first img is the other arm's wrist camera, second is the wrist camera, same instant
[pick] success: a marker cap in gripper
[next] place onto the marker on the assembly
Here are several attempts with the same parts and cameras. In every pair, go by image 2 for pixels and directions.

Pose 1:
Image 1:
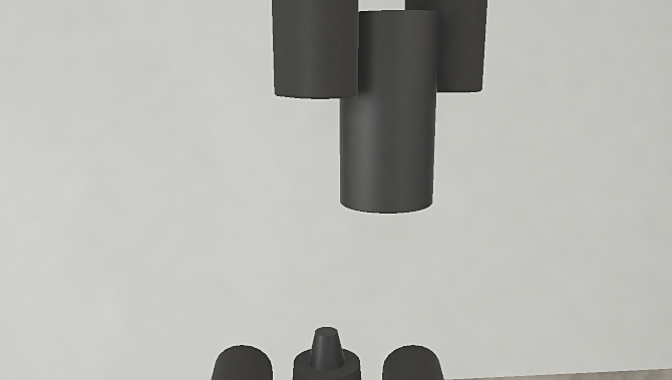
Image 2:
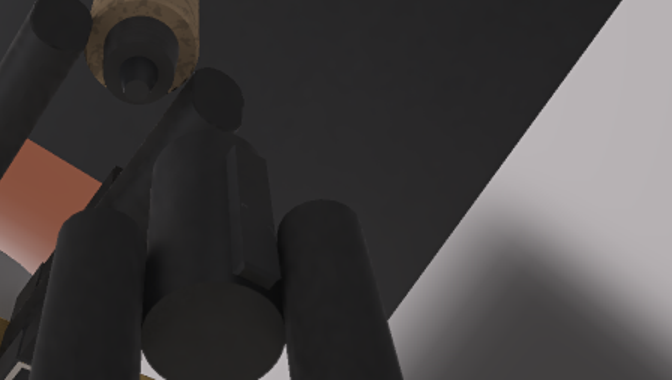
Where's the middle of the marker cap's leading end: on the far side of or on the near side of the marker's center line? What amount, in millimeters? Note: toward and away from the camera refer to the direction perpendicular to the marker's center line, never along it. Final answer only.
1.1 mm to the far side
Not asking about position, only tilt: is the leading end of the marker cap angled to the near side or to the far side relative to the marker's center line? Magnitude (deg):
0°
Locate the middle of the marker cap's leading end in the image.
[209, 177]
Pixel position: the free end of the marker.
[136, 90]
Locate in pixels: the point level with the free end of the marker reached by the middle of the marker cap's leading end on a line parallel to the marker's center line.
[207, 99]
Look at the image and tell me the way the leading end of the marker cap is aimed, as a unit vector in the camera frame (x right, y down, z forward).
[-0.03, -0.42, 0.91]
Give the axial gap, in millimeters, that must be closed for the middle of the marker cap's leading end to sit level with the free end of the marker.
25.3 mm

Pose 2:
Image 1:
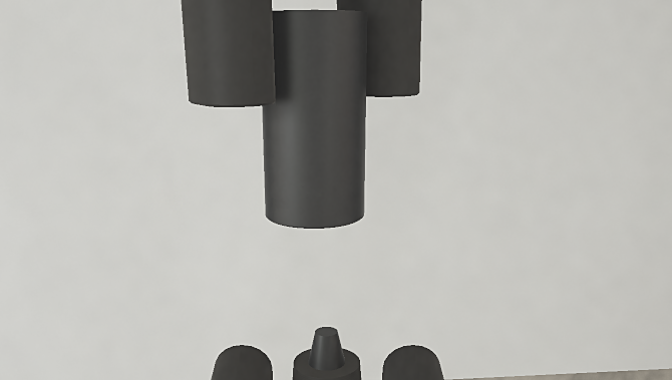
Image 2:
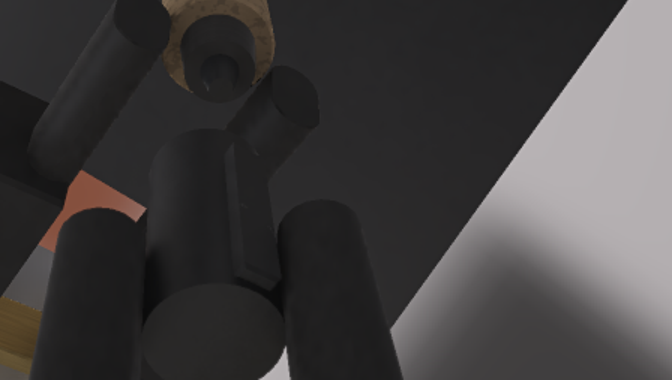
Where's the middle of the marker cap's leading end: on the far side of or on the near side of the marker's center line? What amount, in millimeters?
1.8 mm to the far side
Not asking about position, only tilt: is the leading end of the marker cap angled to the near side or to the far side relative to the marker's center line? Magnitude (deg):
1° to the near side
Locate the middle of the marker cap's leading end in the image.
[206, 175]
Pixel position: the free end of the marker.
[221, 88]
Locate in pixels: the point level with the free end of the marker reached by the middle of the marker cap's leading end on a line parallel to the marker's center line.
[203, 98]
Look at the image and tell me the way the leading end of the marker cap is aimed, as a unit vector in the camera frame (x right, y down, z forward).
[-0.05, -0.43, 0.90]
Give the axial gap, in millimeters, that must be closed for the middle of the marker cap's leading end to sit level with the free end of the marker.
25.0 mm

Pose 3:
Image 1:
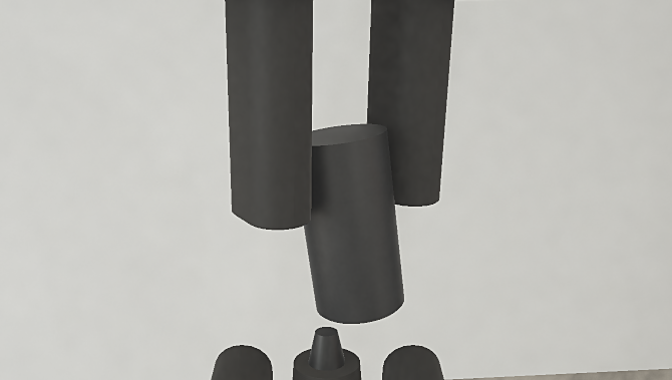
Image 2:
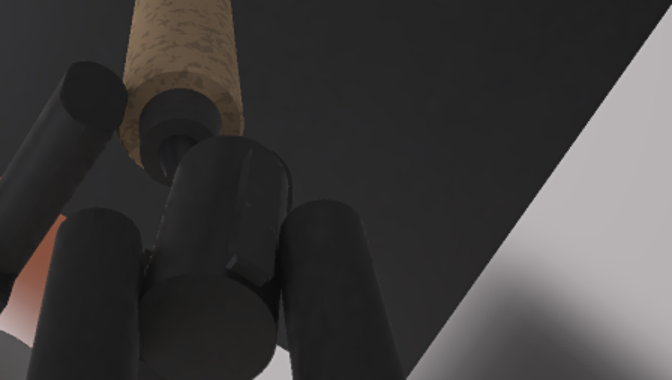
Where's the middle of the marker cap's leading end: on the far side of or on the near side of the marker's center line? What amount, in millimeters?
0.3 mm to the near side
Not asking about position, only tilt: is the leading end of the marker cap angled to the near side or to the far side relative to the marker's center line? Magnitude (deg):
1° to the far side
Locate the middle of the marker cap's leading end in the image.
[231, 184]
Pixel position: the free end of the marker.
[179, 174]
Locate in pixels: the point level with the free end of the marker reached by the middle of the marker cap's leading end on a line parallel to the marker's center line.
[230, 171]
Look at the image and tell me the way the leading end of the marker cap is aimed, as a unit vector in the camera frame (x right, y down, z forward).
[0.10, -0.36, 0.93]
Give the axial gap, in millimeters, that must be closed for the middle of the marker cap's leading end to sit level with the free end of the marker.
4.1 mm
